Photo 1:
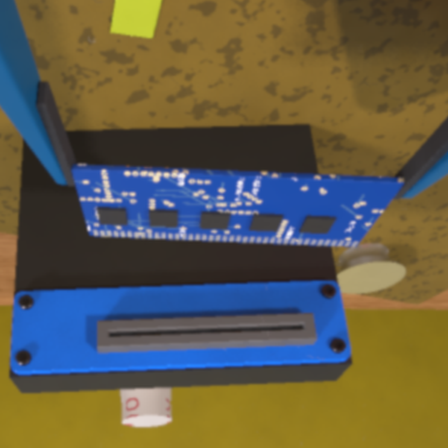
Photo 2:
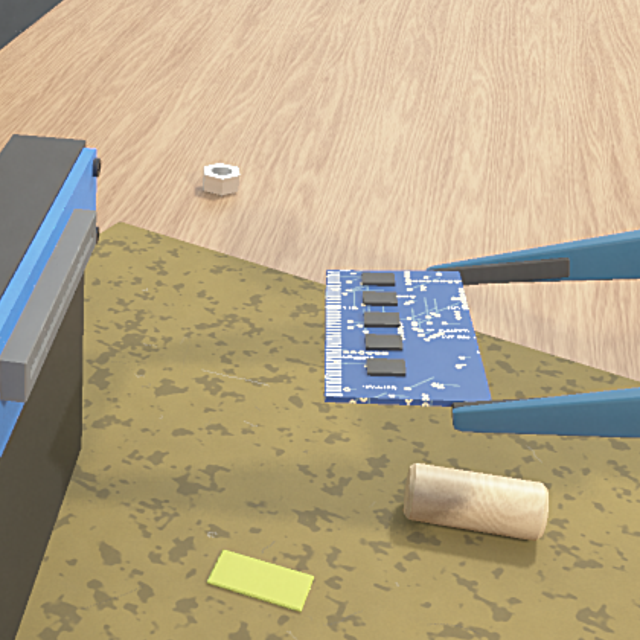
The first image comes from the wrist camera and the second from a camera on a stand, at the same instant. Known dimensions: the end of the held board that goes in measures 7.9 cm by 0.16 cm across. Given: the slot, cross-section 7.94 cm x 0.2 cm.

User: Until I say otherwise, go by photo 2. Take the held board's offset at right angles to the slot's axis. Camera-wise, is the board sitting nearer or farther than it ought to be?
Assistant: farther

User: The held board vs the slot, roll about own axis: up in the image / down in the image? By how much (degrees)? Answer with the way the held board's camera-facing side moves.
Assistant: 5° up

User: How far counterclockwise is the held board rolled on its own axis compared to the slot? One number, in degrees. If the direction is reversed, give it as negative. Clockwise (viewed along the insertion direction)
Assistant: -5

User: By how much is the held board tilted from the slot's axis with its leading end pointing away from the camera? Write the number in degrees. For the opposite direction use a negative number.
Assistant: 2

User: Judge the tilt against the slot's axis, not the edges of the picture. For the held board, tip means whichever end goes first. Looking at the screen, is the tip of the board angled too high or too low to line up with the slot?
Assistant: Too low
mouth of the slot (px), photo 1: (206, 329)
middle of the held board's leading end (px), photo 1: (222, 239)
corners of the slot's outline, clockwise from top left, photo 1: (112, 330), (299, 323), (300, 328), (112, 335)
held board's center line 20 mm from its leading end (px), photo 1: (229, 207)
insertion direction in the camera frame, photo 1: [-0.01, 0.39, 0.92]
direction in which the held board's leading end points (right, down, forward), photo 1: [0.00, 0.30, 0.95]
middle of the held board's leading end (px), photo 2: (325, 328)
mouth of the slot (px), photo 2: (65, 296)
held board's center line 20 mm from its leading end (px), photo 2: (404, 330)
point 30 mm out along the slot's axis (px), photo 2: (173, 308)
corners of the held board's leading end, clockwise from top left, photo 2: (325, 272), (324, 392), (324, 398), (325, 277)
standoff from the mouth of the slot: 70.3 mm
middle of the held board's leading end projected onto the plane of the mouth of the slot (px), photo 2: (66, 299)
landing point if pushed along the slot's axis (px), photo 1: (204, 326)

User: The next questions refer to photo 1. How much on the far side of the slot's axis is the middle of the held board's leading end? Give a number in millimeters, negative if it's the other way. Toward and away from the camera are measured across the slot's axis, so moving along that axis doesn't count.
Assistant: 1.1

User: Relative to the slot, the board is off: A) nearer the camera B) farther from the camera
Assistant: B
